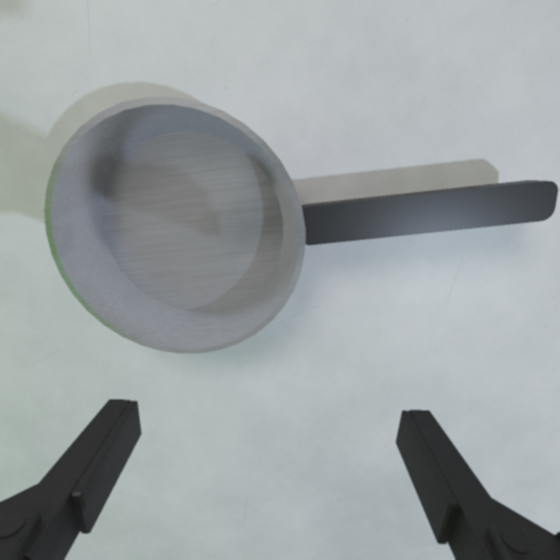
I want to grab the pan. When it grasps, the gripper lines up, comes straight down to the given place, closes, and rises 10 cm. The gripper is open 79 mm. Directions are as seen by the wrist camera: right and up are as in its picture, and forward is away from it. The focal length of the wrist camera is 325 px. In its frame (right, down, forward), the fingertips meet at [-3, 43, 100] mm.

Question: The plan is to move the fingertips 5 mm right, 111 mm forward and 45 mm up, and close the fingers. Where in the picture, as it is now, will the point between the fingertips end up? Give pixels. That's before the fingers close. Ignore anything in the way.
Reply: [283, 277]

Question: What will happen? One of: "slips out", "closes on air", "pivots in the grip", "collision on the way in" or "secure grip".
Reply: pivots in the grip

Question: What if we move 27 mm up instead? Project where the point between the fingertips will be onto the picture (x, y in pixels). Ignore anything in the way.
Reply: [269, 332]

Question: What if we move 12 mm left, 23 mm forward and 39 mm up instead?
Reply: [240, 291]

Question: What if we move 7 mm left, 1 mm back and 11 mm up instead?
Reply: [245, 386]

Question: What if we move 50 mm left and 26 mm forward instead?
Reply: [143, 392]
